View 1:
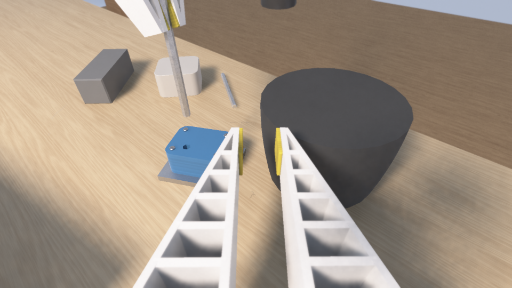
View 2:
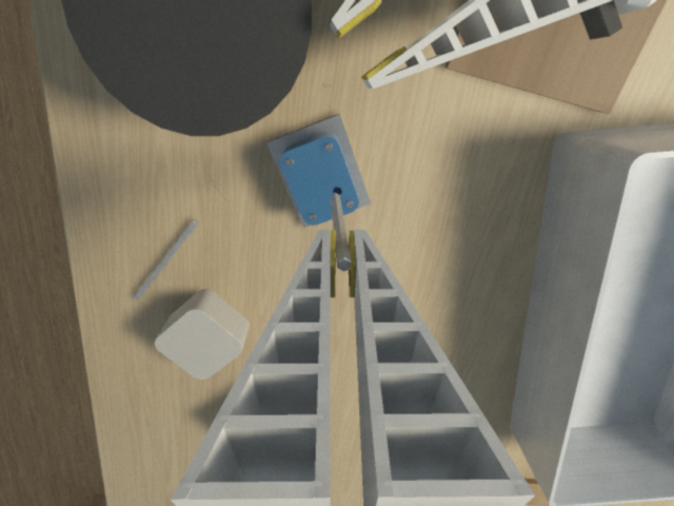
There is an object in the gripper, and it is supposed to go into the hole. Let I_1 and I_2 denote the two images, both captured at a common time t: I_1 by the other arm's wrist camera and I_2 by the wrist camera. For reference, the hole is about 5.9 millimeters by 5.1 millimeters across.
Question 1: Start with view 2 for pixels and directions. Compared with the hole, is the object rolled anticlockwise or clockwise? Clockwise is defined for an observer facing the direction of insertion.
clockwise
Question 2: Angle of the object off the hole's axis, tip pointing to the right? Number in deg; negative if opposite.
-1.0
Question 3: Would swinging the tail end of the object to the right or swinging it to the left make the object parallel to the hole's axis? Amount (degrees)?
1.0 degrees left
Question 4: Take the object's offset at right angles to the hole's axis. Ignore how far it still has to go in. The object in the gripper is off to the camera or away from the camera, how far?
To the camera, 5.3 mm.
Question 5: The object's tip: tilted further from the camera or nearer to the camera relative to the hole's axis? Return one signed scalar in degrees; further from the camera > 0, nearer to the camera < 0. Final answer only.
+0.2
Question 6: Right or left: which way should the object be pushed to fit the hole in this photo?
It should be pushed to the right.
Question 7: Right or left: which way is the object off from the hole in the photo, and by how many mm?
Left, 1.5 mm
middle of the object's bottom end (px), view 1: (186, 115)
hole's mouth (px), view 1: (186, 146)
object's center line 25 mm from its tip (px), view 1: (179, 80)
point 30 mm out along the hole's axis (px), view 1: (178, 112)
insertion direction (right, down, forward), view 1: [0.01, 0.76, 0.65]
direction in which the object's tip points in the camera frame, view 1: [0.02, 0.75, 0.66]
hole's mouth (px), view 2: (337, 191)
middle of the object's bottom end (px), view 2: (334, 197)
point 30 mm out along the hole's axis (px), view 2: (339, 209)
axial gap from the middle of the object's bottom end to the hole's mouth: 28.2 mm
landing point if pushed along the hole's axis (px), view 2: (333, 182)
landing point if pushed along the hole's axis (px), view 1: (193, 147)
